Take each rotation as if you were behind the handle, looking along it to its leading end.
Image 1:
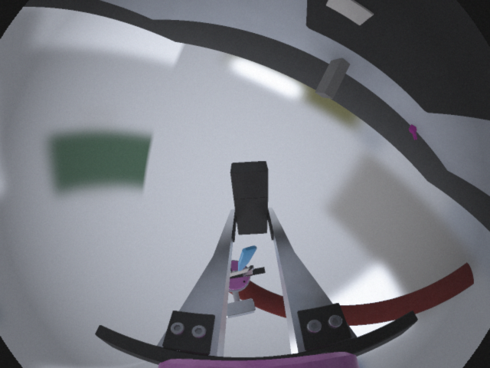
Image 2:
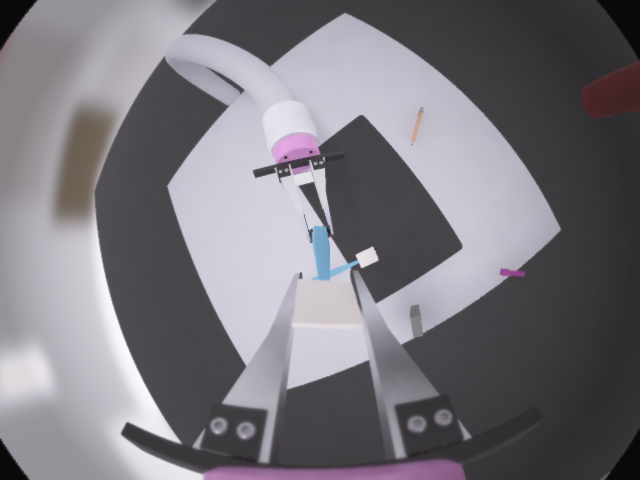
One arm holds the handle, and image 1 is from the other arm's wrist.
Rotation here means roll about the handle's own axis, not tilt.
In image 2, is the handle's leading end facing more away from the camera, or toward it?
Away
